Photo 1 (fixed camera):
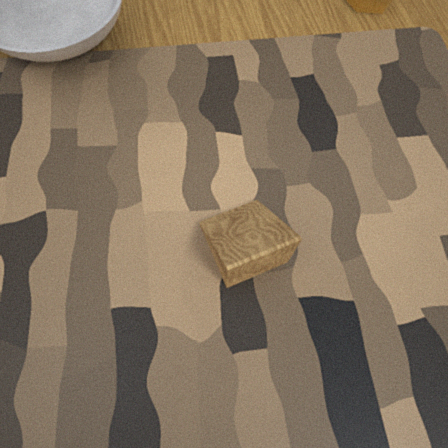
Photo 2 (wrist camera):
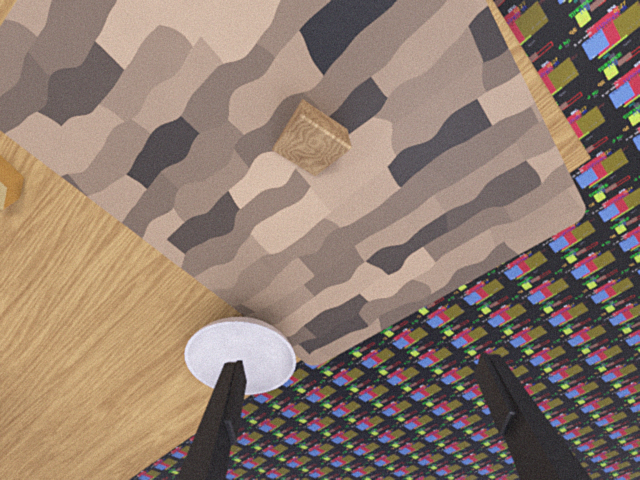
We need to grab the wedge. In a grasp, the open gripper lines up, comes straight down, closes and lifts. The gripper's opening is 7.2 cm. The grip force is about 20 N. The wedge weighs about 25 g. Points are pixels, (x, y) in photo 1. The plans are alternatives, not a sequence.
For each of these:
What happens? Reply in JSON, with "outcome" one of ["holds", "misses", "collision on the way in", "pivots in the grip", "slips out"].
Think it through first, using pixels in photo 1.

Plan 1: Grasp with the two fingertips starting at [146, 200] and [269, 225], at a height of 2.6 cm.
Way in: a finger hits the wedge at [277, 229].
Answer: {"outcome": "collision on the way in"}

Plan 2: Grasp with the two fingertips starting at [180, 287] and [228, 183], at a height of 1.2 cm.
Way in: clear.
The fingers overlap it by 0.8 cm from their tips.
They meet a corner or a slope.
That's too steep for friction to hold.
Answer: {"outcome": "slips out"}
